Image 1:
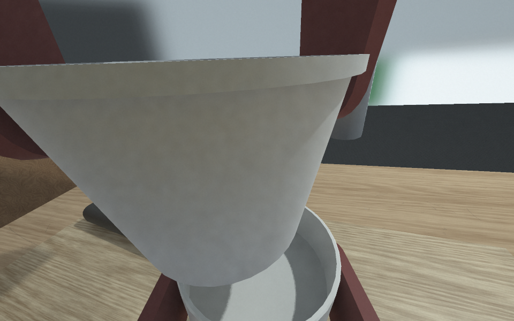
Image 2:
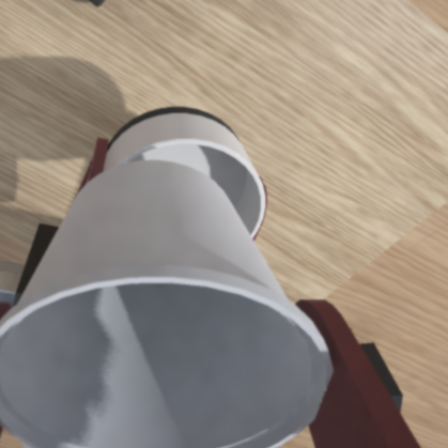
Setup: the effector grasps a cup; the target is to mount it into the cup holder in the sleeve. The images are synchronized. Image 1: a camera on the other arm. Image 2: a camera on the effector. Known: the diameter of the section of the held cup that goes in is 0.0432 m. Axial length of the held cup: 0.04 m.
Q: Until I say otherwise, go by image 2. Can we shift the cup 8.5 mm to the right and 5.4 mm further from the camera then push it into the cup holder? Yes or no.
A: Yes. It's already straight, so go ahead.
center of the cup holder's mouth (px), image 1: (258, 239)
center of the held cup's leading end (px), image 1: (225, 208)
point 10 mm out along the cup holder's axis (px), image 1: (257, 216)
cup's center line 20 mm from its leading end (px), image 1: (215, 149)
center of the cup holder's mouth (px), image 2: (180, 214)
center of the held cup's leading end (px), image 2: (151, 230)
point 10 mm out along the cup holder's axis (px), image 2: (184, 238)
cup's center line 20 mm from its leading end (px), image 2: (152, 296)
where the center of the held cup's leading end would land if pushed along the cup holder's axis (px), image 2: (149, 202)
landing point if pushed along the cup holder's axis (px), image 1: (228, 235)
